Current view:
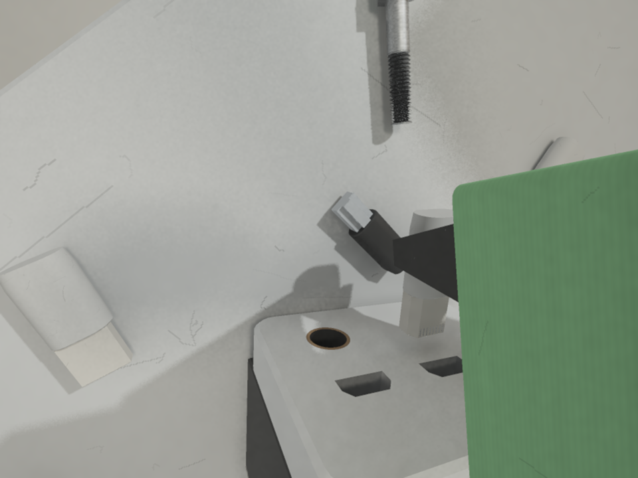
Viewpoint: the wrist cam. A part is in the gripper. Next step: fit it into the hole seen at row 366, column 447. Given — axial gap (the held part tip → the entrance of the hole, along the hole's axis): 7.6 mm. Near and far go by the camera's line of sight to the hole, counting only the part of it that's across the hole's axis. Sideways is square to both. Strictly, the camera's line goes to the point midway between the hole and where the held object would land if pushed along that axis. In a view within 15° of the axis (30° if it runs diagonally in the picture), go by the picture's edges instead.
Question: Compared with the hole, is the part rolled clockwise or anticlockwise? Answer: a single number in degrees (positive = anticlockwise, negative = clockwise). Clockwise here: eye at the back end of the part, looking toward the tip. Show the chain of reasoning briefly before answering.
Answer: Across its tip, its midline runs from (405, 333) to (441, 325)
Matched to the hole, that would run from (405, 333) to (441, 325)
So it's rolled about 0°
=> 0

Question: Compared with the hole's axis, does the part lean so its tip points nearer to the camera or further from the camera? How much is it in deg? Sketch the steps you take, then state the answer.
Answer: If it were straight, the part would be seen about 65° from end-on
It's seen about 60° from end-on
Its back end leans 65 - 60 = 5° nearer to the camera, so its tip points further from the camera
=> 5 degrees further

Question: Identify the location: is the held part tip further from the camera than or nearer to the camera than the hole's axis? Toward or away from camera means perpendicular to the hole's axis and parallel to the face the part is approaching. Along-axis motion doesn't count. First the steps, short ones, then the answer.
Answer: Tip at (423, 329), hole at (447, 366)
Gap along the axis ≈ 7.6 mm
Pushed straight in, it lands at (421, 346)
Its miss has a component of 13.5 px further from the camera
Scale that way ≈ 1.24 px/mm
Offset = 13.5 / 1.24 = 10.9 mm
=> further

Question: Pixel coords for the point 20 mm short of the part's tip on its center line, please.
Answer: (429, 285)

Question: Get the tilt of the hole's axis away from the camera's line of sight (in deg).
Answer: 60

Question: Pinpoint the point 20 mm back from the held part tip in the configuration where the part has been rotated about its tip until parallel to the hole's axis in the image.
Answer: (430, 284)

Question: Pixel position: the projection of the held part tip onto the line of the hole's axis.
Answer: (450, 348)
